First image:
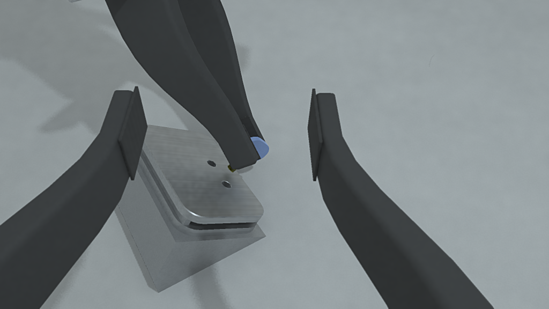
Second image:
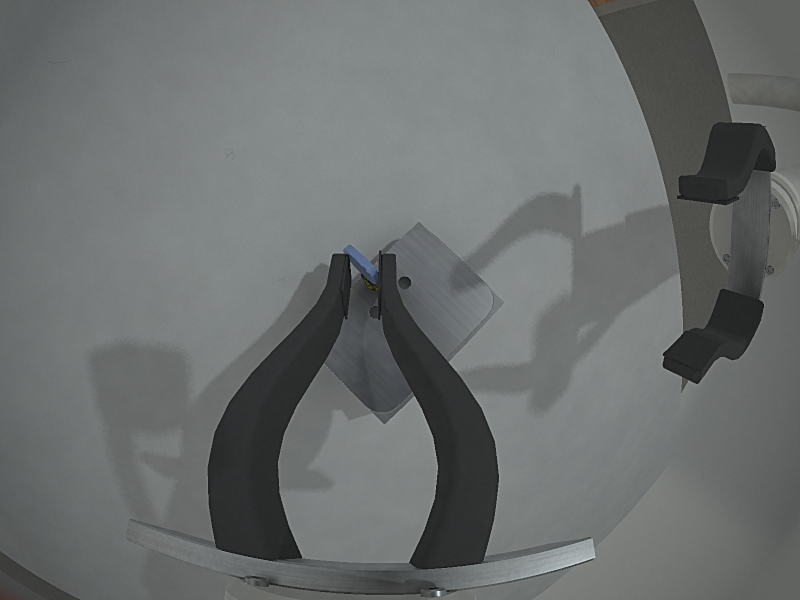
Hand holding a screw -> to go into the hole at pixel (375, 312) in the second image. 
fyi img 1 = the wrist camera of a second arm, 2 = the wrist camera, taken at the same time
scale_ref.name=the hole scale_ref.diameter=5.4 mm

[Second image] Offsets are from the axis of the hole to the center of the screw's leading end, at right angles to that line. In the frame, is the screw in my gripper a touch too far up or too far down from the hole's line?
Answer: up
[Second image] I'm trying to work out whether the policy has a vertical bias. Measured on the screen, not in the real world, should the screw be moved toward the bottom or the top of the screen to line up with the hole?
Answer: Bottom
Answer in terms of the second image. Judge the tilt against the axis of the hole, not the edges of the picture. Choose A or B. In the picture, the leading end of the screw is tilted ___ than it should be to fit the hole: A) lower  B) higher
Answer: A
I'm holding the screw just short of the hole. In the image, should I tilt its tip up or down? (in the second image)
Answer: Up
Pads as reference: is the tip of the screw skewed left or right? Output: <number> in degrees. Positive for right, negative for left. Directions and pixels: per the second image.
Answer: 14
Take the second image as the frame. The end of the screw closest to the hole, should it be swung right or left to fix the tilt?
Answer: It should be swung left.
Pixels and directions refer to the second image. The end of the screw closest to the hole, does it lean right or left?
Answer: It leans right.
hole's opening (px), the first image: (211, 163)
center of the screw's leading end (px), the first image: (230, 169)
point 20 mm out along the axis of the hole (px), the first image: (228, 134)
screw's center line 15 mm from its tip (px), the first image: (250, 152)
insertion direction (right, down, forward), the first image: [-0.49, 0.78, 0.38]
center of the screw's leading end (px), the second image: (374, 286)
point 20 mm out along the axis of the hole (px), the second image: (368, 307)
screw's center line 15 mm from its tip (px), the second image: (363, 267)
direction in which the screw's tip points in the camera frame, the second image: [0.21, 0.44, 0.87]
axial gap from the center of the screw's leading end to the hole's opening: 2.4 mm
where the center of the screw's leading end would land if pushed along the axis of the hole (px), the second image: (375, 287)
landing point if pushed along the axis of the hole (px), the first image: (228, 172)
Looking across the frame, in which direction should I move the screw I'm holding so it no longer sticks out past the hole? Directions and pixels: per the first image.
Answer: To the left.
